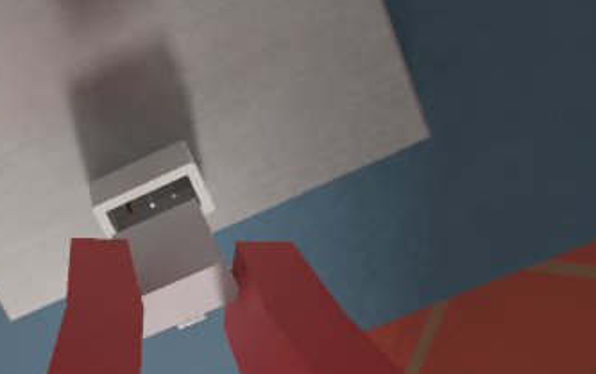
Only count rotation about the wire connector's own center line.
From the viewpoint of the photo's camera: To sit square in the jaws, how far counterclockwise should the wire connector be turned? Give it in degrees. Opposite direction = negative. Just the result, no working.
-29
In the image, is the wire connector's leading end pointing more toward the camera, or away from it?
Away
